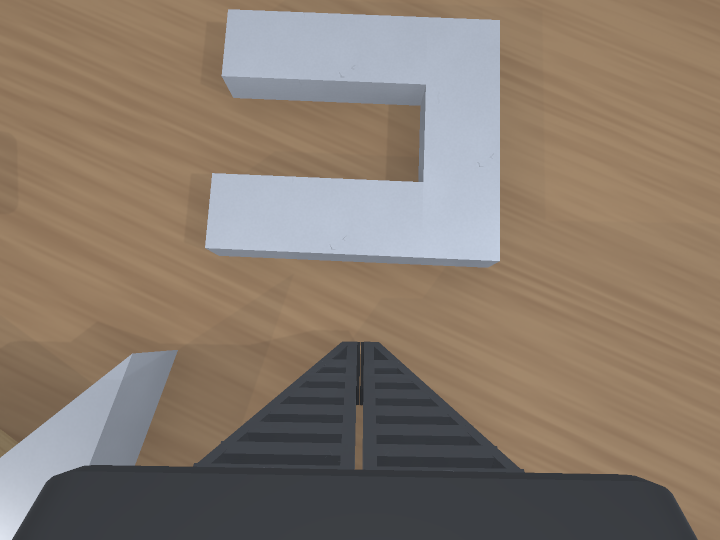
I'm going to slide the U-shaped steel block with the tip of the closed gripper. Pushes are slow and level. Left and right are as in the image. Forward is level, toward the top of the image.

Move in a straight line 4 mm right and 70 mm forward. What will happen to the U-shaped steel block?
It slides along with almost no turn.

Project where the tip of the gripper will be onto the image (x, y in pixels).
(370, 140)
